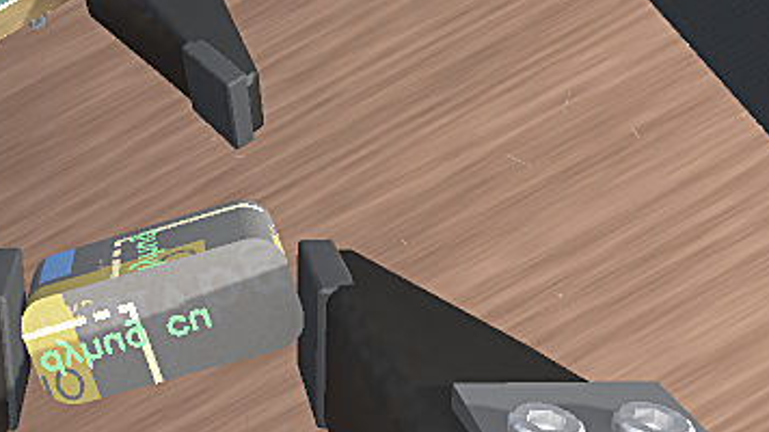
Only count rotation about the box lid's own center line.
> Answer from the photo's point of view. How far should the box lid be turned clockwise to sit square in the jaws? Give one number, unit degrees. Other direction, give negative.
16
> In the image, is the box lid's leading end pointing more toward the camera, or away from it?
away
